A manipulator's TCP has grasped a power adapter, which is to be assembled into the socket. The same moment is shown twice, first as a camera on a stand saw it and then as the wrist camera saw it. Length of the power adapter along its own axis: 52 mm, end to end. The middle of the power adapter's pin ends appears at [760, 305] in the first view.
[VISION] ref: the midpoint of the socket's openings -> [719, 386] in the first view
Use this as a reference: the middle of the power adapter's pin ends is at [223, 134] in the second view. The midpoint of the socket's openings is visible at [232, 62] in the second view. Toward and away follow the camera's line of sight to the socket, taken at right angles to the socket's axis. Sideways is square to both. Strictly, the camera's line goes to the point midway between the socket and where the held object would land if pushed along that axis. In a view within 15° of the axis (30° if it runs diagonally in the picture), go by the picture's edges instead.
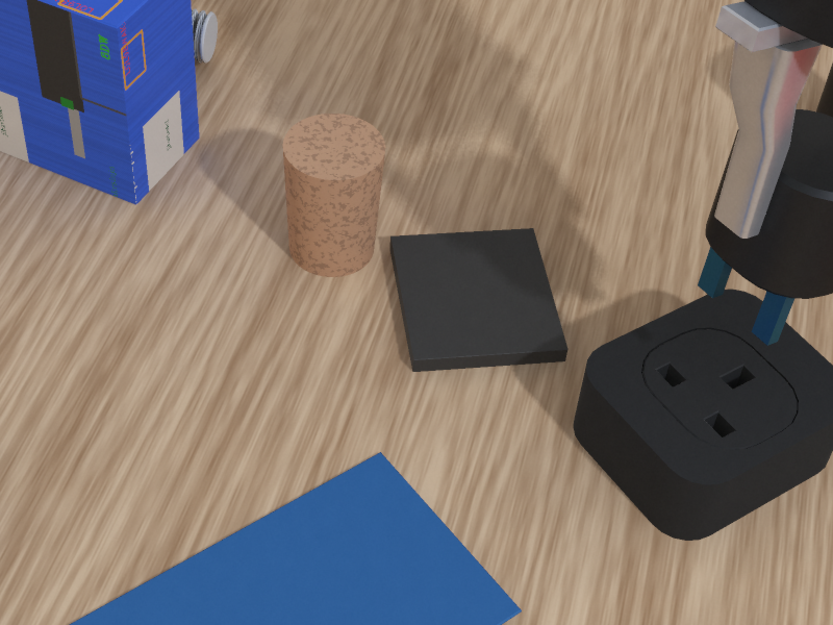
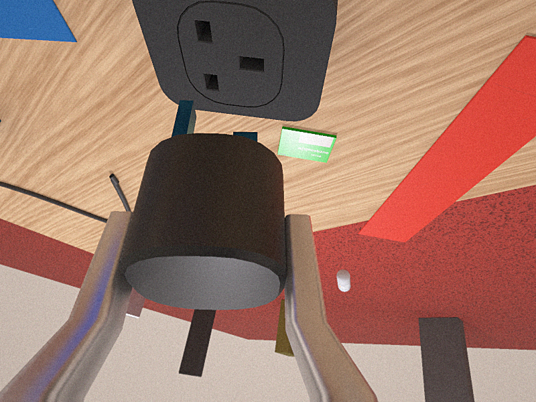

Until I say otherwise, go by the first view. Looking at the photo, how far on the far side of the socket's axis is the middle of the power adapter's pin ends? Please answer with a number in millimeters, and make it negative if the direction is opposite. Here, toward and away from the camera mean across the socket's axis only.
+2.2
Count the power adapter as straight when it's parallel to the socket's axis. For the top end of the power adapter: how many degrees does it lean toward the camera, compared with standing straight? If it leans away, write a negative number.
-9°
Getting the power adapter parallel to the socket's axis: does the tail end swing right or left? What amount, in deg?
left, 2°
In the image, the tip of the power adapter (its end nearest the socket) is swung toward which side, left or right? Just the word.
left
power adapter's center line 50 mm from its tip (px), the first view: [817, 156]
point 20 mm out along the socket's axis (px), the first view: [734, 341]
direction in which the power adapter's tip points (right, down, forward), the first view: [-0.14, 0.77, 0.63]
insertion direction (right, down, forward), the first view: [-0.06, 0.68, 0.73]
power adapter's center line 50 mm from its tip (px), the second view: [207, 279]
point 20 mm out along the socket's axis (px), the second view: [220, 98]
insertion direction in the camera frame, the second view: [0.15, -0.85, 0.50]
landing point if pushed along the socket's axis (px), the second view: [242, 66]
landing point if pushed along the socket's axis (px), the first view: [733, 385]
